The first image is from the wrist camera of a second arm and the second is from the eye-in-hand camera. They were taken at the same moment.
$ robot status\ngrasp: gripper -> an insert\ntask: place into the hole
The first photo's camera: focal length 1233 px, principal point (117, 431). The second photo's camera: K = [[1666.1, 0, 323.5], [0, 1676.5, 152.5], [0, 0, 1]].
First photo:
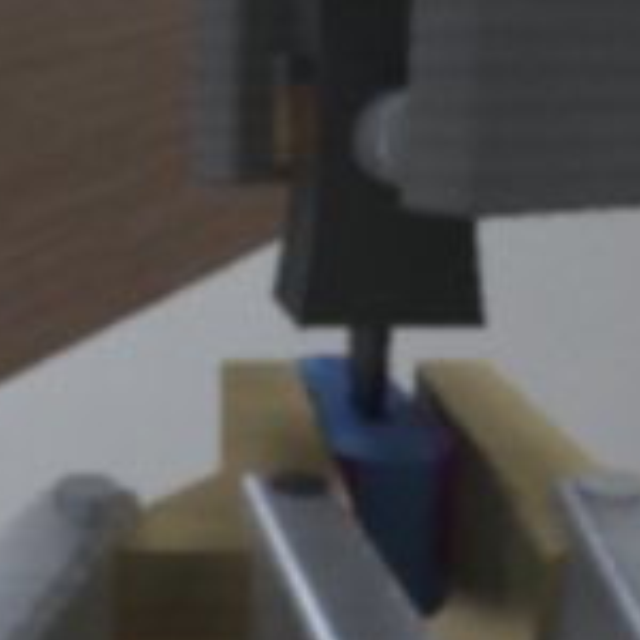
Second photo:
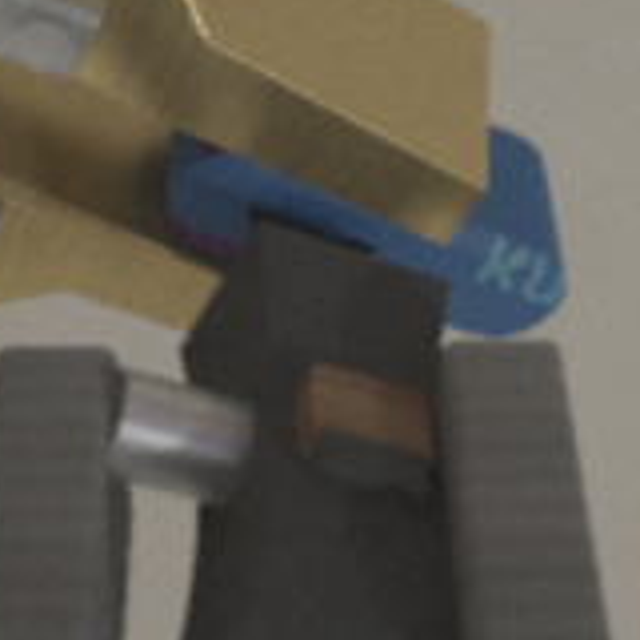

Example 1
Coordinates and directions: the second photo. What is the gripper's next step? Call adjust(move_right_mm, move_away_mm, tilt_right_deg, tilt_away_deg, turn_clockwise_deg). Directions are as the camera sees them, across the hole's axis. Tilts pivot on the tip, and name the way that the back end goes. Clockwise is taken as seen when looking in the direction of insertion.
adjust(-0.1, 0.2, 0, 0, 0)
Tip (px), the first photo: (366, 406)
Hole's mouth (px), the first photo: (369, 408)
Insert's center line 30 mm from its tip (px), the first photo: (384, 65)
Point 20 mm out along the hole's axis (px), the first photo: (381, 186)
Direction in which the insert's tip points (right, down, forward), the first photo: [0.01, 0.96, 0.27]
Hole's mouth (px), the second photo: (308, 236)
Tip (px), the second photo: (309, 235)
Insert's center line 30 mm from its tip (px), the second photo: (319, 543)
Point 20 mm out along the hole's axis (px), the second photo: (313, 429)
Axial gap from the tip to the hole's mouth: 0.2 mm
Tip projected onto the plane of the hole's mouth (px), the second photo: (309, 234)
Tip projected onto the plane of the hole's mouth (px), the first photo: (366, 408)
